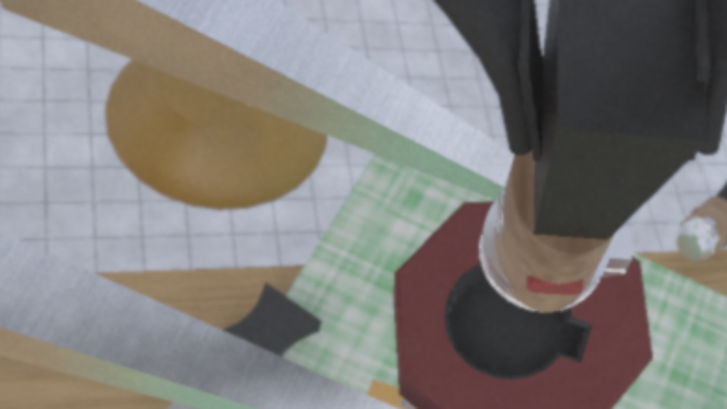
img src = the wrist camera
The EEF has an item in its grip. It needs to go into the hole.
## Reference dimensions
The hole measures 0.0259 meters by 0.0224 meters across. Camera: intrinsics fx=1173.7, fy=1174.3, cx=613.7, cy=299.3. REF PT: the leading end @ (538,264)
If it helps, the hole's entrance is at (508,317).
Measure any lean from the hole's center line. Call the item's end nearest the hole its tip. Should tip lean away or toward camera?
away
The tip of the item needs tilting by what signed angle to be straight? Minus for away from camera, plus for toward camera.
-2°
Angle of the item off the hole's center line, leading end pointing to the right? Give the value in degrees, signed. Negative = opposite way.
-1
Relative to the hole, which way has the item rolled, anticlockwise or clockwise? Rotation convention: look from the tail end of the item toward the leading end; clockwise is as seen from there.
Anticlockwise
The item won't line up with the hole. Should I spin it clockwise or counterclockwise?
Spin it 16° clockwise.
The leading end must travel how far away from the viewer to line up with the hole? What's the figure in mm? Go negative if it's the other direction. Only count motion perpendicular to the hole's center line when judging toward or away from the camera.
-4.7
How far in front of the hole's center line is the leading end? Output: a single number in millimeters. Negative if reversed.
-4.7
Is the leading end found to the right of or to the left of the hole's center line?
Right
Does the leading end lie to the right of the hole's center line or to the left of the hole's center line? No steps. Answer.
Right
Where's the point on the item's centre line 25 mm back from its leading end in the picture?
(561,203)
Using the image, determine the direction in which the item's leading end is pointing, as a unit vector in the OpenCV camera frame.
[-0.21, 0.35, 0.91]
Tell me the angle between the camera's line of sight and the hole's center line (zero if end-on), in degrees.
19
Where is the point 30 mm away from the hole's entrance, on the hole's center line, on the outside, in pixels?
(528,260)
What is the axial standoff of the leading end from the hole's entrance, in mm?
18.4
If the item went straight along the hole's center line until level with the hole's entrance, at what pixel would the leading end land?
(525,298)
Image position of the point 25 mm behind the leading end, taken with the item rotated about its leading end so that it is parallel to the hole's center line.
(558,207)
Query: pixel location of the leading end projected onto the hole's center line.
(520,284)
